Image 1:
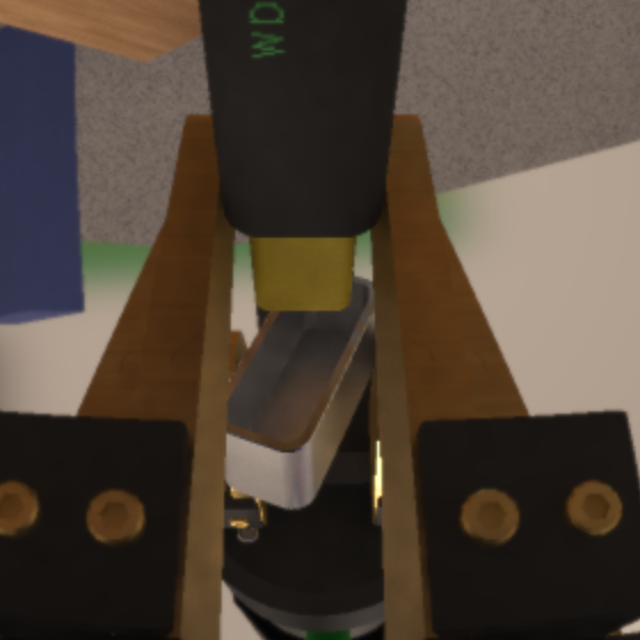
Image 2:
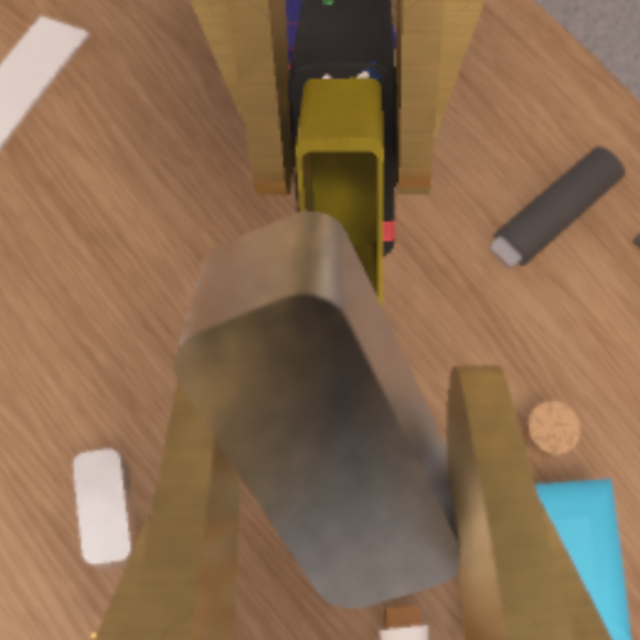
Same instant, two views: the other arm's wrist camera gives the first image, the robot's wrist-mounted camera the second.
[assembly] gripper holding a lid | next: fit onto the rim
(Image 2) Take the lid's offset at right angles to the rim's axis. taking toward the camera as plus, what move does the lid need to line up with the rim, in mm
-5.8 mm

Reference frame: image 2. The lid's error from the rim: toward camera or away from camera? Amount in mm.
Toward camera, 5.8 mm.

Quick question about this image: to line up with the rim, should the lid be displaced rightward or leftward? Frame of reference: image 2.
It should be displaced rightward.

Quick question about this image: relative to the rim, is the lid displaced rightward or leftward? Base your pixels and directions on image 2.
It's displaced leftward.

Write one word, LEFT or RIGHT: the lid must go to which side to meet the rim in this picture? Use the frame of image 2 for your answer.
RIGHT

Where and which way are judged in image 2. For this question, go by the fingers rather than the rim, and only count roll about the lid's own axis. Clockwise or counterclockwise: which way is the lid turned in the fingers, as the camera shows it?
counterclockwise

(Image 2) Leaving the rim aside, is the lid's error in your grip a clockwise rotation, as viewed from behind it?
No

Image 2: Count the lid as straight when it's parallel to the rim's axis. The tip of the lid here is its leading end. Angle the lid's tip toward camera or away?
toward

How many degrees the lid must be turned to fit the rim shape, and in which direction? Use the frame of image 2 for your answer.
22° clockwise

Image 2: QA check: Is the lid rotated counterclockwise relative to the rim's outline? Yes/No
Yes

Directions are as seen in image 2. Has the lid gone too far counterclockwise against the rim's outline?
Yes
